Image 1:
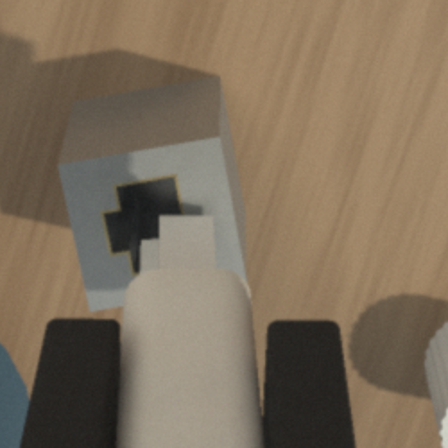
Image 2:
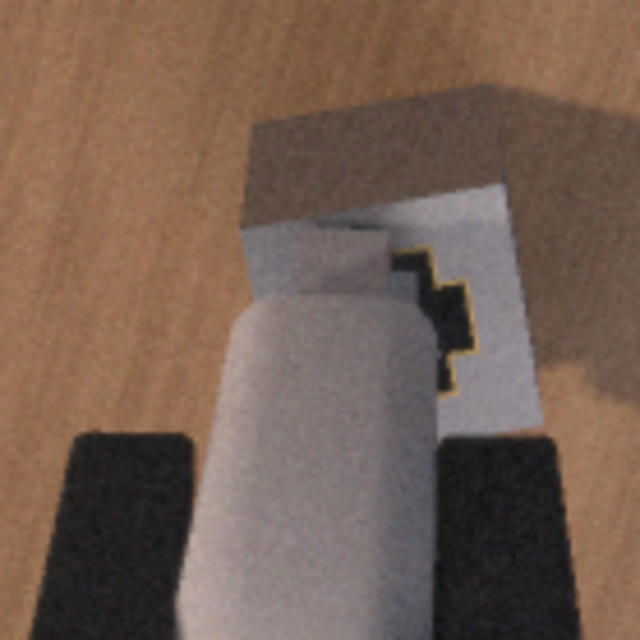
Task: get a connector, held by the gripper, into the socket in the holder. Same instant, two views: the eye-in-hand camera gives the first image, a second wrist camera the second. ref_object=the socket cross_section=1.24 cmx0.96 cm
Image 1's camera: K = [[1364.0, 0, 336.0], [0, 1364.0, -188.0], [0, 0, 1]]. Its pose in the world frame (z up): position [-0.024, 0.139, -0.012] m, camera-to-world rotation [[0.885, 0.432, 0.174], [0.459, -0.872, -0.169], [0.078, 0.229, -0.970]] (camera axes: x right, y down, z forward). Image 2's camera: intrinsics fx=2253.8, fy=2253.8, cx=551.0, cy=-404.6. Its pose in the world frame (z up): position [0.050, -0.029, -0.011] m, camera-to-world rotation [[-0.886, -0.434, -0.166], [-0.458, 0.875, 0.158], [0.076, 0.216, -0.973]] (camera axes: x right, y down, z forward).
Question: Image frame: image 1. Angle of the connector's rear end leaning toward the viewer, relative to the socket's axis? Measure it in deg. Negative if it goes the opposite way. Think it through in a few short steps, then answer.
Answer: Leading end at (184, 255)
30 mm back along its center line: (187, 419)
If it were straight, that would be at (176, 411)
The difference has a component of 7.6 px away from the viewer
At about 8.35 px/mm, that's 7.6 / 8.35 = 0.9 mm
Its rear end leans asin(0.9 / 30) = 2° that way, so its leading end points toward the viewer
Answer: -2
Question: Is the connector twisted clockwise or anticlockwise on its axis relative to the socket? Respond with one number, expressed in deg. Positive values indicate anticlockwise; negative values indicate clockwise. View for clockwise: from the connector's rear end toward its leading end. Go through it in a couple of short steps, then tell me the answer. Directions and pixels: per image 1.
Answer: Across its leading end, its midline runs from (149, 256) to (219, 255)
Matched to the socket, that would run from (150, 262) to (219, 248)
So it's rolled about 12° clockwise
Answer: -12
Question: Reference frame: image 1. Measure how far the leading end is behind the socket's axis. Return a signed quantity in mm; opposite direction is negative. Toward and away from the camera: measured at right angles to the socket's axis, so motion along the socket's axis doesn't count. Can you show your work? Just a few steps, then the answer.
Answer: Image 1: leading end at (184, 255), socket at (154, 225)
Image 2: leading end at (343, 298), socket at (394, 329)
Let g be the gap along the axis, d the offset away from image 1's camera, and s the offset to the right in image 1
s ≈ 4.2 mm
In image 1 it looks 3.4 mm out along the axis: 0.5 g + 0.86 d - 0.02 s = 3.4
In image 2 it looks -2.4 mm out along the axis: 0.51 g - 0.86 d - 0.08 s = -2.4
Solving: g = 1.4 mm, d = 3.2 mm
Answer: +3.2
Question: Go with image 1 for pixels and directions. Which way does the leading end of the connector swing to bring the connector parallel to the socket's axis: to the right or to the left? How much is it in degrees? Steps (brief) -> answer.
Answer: Leading end at (184, 255)
30 mm back along its center line: (187, 419)
If it were straight, that would be at (176, 411)
The difference has a component of 12.1 px to the right
At about 9.57 px/mm, that's 12.1 / 9.57 = 1.3 mm
Its rear end leans asin(1.3 / 30) = 2° that way, so its leading end points to the left
Answer: Right, 2 degrees
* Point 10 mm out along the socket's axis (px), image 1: (149, 269)
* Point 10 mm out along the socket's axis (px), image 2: (395, 402)
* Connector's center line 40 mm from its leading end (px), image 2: (306, 631)
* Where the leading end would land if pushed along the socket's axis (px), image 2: (343, 288)
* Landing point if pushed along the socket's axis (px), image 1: (185, 249)
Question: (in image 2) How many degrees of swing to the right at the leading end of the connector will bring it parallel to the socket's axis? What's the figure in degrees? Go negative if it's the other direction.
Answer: -2
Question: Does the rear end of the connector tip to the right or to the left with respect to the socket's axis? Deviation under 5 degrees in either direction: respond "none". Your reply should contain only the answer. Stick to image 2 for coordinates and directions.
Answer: none
